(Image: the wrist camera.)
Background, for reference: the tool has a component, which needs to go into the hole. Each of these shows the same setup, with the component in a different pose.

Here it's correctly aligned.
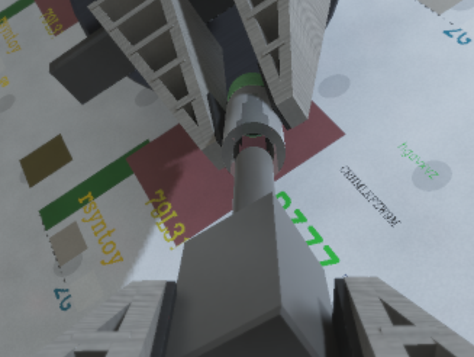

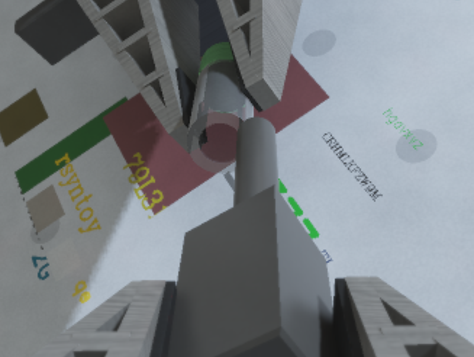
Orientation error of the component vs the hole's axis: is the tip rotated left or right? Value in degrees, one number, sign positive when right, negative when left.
1
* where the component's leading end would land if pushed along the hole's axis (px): [256, 131]

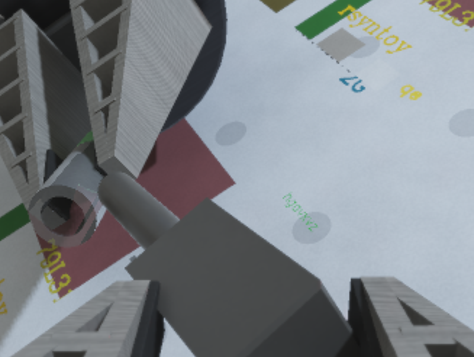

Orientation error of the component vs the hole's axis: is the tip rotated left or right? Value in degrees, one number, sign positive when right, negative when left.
-28
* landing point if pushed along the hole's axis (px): [119, 187]

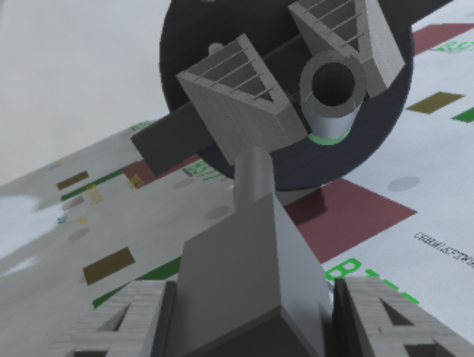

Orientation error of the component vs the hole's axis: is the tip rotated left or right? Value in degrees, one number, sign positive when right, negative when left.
-5
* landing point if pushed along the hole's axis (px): [254, 165]

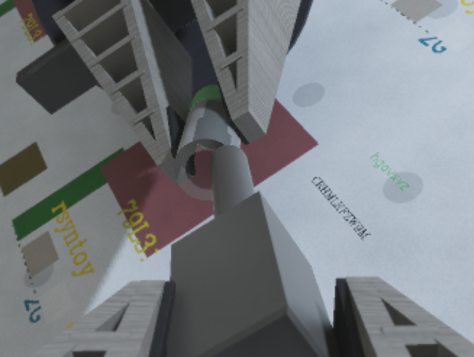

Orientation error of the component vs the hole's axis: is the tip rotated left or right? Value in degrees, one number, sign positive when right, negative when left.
-5
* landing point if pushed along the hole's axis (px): [229, 158]

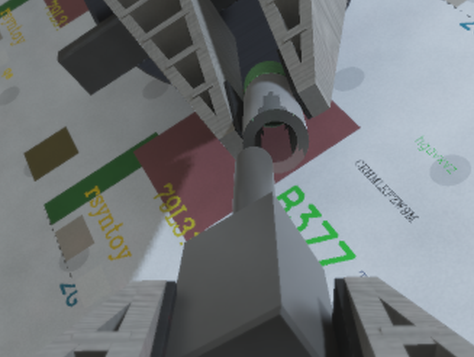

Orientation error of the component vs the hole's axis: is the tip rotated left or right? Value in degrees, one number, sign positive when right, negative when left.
0
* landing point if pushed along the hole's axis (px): [253, 160]

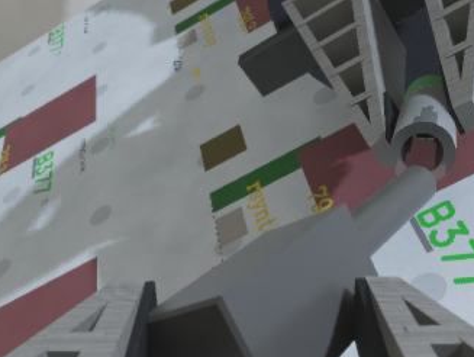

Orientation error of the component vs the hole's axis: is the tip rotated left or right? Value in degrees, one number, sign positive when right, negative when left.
17
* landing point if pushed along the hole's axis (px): [420, 162]

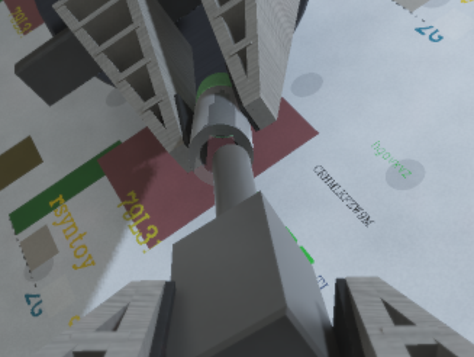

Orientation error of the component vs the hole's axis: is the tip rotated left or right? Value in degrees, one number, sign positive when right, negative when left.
-3
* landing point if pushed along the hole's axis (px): [230, 155]
